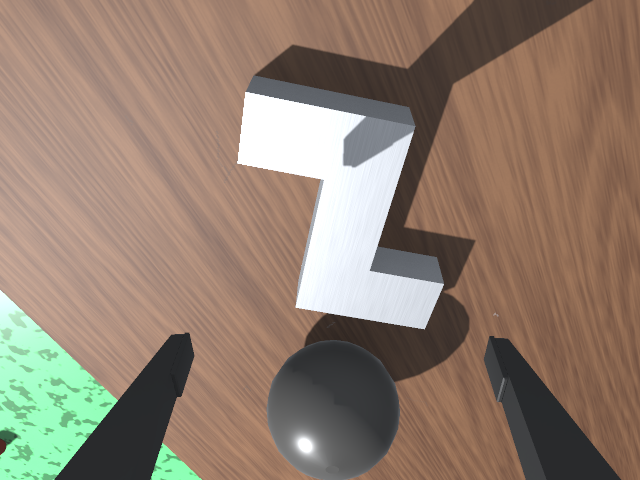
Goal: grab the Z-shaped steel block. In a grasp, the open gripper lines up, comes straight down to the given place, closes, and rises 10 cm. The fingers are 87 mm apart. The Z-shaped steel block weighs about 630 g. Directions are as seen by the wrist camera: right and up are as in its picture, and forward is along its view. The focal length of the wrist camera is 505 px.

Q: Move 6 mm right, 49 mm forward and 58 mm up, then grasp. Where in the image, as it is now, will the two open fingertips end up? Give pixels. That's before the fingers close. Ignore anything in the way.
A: [239, 171] and [460, 172]

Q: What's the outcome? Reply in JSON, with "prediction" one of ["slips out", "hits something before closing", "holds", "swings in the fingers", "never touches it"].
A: {"prediction": "holds"}

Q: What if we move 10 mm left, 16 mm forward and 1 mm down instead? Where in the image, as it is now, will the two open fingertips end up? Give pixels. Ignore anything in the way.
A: [175, 335] and [440, 339]

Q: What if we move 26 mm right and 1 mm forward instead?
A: [280, 343] and [574, 346]

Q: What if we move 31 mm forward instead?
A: [214, 325] and [457, 328]
